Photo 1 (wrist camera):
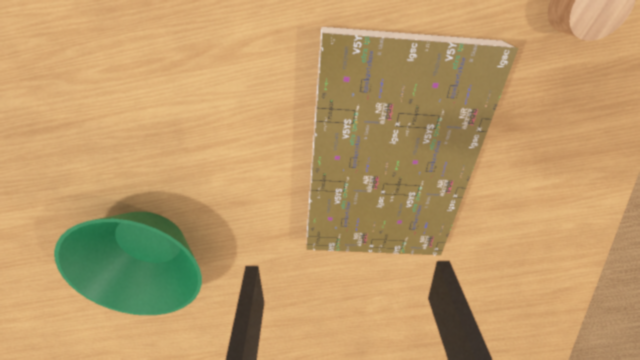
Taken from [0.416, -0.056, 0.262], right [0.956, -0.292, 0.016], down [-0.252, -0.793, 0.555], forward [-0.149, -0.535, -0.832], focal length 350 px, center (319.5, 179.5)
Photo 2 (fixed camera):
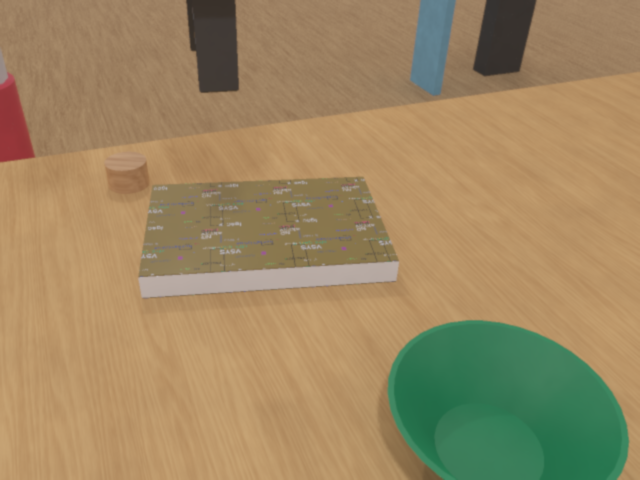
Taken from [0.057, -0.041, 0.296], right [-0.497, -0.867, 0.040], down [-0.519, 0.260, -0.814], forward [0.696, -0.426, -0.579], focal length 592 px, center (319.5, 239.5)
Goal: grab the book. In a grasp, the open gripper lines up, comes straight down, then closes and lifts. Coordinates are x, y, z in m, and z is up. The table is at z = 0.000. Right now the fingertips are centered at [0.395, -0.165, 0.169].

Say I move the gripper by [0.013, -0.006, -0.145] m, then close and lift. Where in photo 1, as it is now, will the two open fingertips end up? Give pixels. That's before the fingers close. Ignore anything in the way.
[304, 129] and [394, 126]

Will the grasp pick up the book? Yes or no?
No
